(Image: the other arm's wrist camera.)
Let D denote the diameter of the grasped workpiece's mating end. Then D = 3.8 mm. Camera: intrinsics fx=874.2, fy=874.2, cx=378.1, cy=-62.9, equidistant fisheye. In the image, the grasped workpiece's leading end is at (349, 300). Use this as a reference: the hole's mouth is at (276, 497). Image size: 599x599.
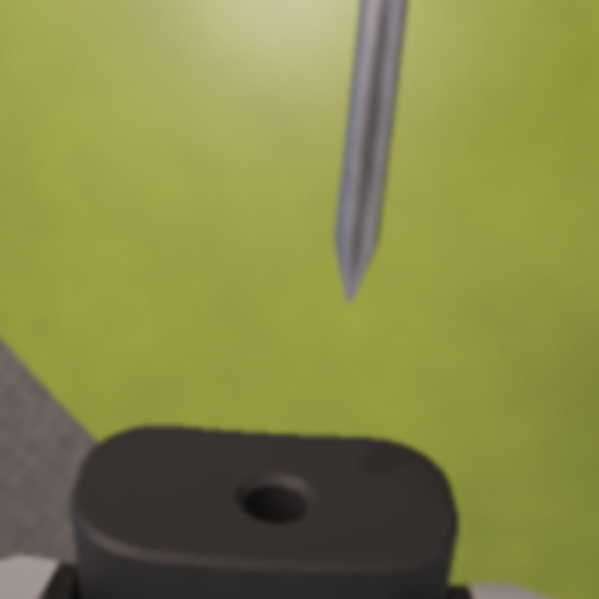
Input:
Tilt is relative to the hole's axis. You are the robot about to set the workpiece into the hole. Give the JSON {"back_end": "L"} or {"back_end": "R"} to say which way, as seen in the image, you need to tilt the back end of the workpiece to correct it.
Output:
{"back_end": "L"}
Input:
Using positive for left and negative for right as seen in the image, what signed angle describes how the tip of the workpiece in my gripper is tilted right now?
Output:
2°
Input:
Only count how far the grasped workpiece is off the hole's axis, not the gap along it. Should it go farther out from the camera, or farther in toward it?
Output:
Farther out from the camera, 2.3 mm.
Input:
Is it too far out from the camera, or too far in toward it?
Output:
Too far in toward the camera, 2.3 mm.
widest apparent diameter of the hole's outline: 65 px
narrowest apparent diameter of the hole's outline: 39 px
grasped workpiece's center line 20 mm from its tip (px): (376, 65)
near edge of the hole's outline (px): (273, 517)
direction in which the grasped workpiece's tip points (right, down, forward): [-0.11, 0.99, 0.05]
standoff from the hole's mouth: 24.0 mm
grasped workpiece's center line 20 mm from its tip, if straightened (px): (369, 65)
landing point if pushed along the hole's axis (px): (331, 516)
